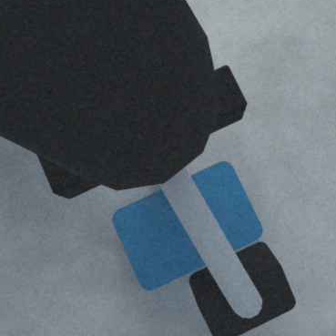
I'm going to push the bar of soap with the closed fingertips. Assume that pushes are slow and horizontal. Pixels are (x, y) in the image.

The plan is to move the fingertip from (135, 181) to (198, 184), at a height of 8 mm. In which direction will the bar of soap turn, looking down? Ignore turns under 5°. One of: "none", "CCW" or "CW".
CW
